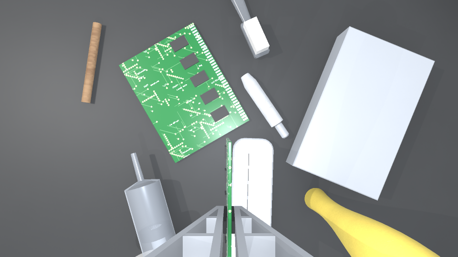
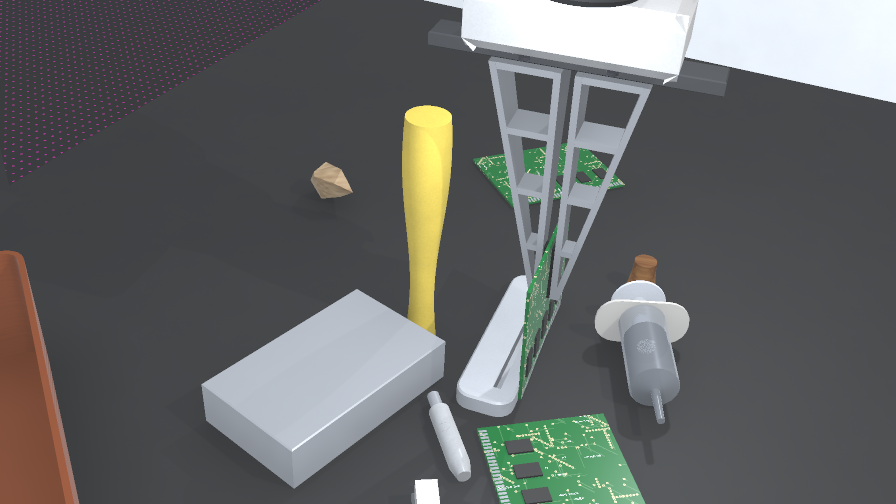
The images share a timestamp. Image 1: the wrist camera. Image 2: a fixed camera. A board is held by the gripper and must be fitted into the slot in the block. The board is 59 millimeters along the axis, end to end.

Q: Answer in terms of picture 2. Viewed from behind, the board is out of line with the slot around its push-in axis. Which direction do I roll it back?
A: Clockwise
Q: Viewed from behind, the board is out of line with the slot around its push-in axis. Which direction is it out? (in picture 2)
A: Counterclockwise
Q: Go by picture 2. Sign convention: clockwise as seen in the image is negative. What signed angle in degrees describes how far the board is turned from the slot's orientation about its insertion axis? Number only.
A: 2
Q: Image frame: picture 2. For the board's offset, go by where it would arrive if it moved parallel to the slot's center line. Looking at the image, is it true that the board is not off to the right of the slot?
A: No
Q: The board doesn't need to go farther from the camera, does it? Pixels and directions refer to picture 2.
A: Yes, it does.
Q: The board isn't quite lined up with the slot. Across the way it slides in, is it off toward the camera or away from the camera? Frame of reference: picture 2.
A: toward
